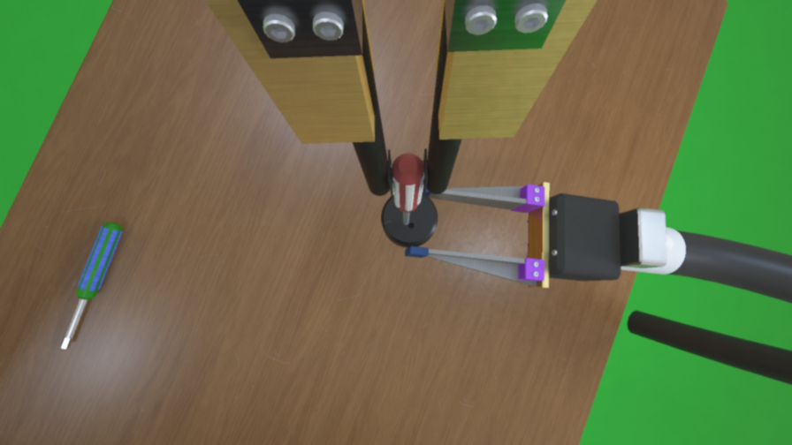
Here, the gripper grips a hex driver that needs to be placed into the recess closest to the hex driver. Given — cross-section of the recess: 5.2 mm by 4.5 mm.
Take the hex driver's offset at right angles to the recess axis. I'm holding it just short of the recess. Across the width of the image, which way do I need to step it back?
To the right.
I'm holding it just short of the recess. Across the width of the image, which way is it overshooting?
To the left.
